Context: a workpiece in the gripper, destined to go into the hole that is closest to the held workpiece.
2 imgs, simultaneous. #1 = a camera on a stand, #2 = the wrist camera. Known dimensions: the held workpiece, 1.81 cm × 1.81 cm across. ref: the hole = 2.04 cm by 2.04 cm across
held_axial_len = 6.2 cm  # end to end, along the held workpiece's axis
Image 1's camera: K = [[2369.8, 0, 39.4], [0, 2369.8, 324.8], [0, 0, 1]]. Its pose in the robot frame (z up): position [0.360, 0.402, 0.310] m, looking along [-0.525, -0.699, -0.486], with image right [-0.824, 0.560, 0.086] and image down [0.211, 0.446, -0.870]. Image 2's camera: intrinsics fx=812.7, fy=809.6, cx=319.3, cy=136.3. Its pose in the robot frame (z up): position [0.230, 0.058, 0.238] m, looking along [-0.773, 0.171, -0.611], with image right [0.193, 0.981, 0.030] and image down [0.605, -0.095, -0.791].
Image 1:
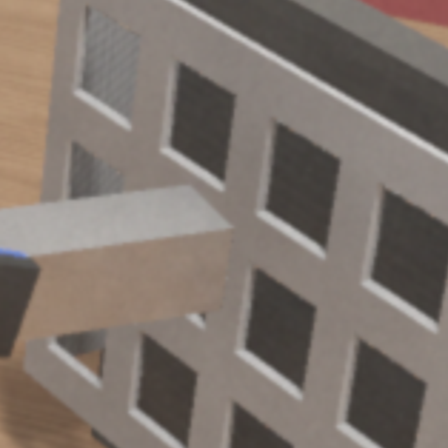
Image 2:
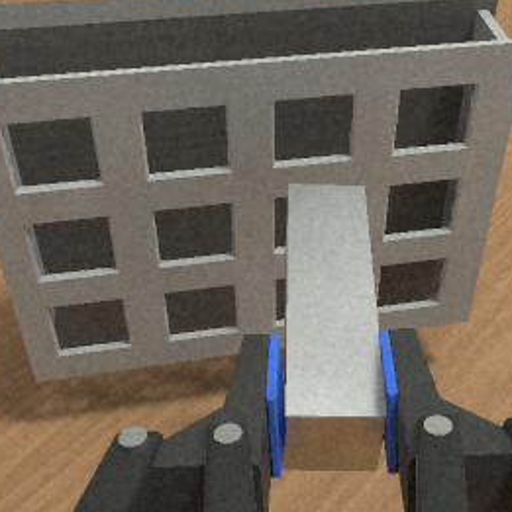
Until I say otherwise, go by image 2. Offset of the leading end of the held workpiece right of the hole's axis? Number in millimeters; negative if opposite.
-3.4
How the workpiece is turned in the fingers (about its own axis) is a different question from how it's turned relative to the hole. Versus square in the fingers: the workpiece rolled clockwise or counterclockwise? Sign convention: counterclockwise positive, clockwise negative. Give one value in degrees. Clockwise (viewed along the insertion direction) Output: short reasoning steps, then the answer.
Across its tip, its midline runs from [287, 210] to [361, 212]
Square in the fingers, that would run from [287, 213] to [361, 210]
So it's rolled about 5° clockwise
Final answer: -5
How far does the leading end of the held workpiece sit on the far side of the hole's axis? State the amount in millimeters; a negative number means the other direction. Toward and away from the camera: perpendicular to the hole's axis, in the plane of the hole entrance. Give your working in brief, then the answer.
Image 2: tip at [324, 211], hole at [314, 131]
Image 1: tip at [206, 246], hole at [297, 187]
Let g be the gap along the axis, d the offset away from image 2's camera, and s the offset to the right in image 2
s ≈ -3.4 mm
In image 2 it looks 19.5 mm out along the axis: 0.63 g + 0.78 d + 0.01 s = 19.5
In image 1 it looks 7.3 mm across the axis (down is positive): 0.95 d + 0.31 s = 7.3
Solving: g = 20.1 mm, d = 8.8 mm
Final answer: 8.8
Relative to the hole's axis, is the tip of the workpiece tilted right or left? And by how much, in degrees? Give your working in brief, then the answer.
Tip at [324, 211]
50 mm back along its center line: [330, 387]
If it were straight, that would be at [374, 382]
The difference has a component of 42.6 px left
At about 5.09 px/mm, that's 42.6 / 5.09 = 8.4 mm
Its back end leans asin(8.4 / 50) = 10° that way, so its tip points right
Final answer: 10° right
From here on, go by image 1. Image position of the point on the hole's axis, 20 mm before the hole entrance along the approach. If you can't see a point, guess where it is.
[217, 205]
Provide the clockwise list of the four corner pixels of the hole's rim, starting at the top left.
[271, 119], [338, 160], [322, 255], [257, 212]
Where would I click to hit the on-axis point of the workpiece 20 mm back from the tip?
[114, 259]
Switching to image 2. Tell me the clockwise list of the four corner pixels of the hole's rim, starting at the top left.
[274, 102], [355, 95], [350, 158], [274, 165]
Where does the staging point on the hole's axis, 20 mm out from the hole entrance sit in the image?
[329, 181]
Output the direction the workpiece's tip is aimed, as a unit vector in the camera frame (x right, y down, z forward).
[-0.02, -0.62, 0.79]
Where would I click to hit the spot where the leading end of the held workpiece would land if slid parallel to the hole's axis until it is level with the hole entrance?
[309, 160]
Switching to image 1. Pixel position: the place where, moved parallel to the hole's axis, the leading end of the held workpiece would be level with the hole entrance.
[286, 227]
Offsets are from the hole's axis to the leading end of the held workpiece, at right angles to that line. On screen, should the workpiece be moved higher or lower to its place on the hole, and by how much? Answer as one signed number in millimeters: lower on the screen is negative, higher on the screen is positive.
+7.2 mm
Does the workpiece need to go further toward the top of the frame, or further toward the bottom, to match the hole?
Further toward the top
